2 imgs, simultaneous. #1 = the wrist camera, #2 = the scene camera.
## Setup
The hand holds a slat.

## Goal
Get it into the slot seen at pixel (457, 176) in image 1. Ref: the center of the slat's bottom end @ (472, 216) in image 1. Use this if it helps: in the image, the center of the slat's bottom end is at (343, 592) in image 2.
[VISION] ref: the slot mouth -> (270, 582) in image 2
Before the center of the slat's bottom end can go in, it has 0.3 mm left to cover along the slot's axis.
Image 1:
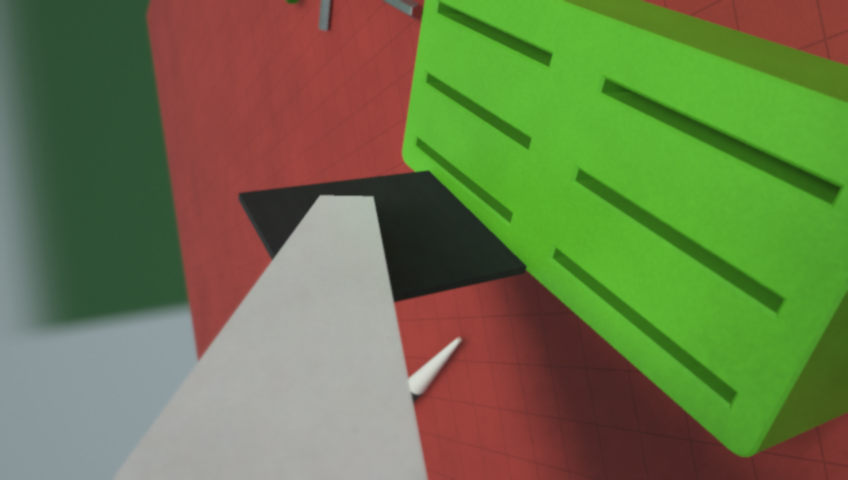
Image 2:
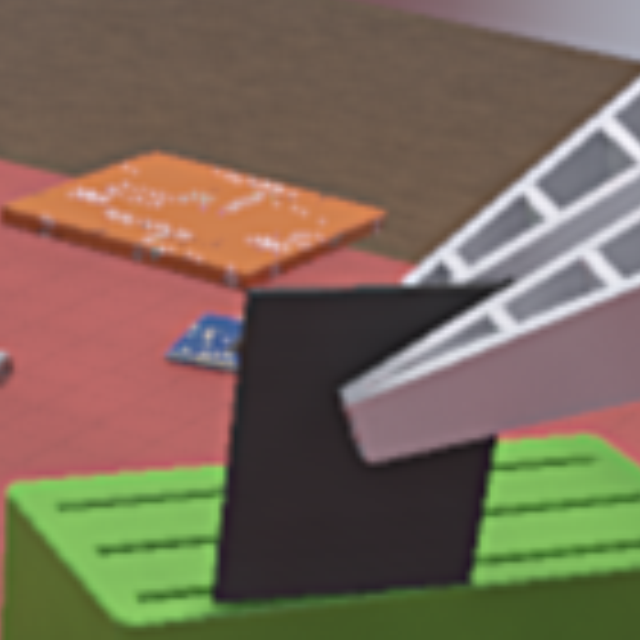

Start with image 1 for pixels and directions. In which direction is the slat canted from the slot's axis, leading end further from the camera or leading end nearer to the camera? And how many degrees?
1° nearer

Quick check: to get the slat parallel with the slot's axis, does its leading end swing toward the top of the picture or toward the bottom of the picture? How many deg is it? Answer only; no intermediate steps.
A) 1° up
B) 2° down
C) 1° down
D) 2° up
B

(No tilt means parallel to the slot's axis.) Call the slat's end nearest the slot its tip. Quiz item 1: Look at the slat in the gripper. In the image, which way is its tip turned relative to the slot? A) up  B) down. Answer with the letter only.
A

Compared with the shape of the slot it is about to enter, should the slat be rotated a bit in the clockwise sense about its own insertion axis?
No

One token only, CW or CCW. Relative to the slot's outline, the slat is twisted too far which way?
CW

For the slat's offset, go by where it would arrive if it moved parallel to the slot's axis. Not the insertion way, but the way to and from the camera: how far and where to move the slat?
5.9 mm farther from the camera
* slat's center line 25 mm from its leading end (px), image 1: (386, 231)
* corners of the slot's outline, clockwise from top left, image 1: (415, 136), (510, 213), (508, 223), (413, 145)
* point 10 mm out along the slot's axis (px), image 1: (424, 179)
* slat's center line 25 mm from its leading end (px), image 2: (363, 456)
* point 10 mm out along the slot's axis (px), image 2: (276, 528)
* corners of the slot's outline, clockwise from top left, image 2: (136, 593), (392, 566), (399, 572), (142, 600)
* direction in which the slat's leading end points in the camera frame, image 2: [-0.11, 0.83, 0.55]
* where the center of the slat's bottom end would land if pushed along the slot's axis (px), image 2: (343, 593)
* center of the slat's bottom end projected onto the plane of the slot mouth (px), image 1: (473, 216)

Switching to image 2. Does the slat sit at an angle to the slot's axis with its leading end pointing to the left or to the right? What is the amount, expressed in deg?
1° left

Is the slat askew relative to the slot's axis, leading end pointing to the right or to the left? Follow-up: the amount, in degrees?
1° left
